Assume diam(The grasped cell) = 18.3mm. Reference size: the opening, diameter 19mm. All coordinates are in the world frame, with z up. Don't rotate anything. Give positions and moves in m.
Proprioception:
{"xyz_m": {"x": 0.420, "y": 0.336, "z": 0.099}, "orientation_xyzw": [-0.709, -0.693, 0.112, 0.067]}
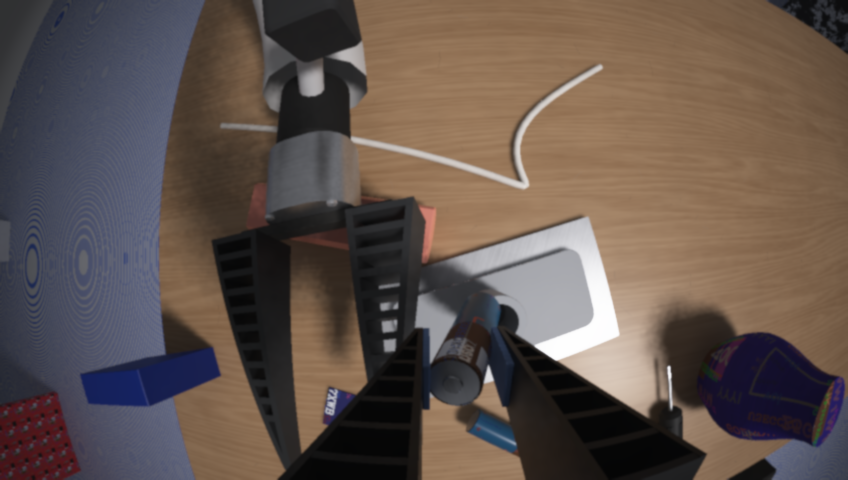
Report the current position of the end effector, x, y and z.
{"x": 0.420, "y": 0.336, "z": 0.099}

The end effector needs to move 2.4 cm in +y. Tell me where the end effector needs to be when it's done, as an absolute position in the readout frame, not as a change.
{"x": 0.420, "y": 0.360, "z": 0.099}

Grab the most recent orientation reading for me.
[-0.709, -0.693, 0.112, 0.067]
